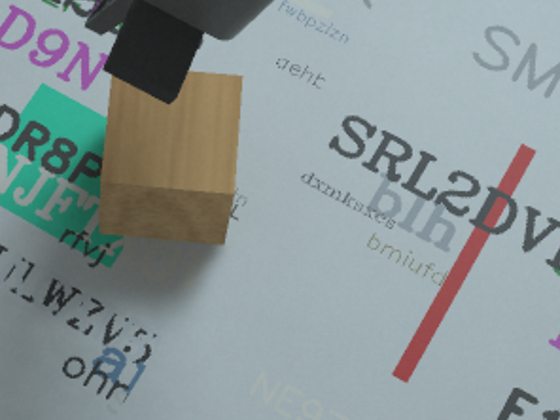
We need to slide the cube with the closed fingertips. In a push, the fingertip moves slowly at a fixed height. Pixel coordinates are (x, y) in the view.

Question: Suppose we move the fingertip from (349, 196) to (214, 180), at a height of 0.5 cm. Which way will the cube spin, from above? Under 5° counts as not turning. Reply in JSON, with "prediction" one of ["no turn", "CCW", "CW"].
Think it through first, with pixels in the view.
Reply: In the view, it goes mostly left.
The center of mass is at (169, 156). Projected to the push's height, it's at (167, 175).
The push's line passes through the center of mass.
Pushing left, through the center of mass, slides it with almost no turn.
Answer: {"prediction": "no turn"}
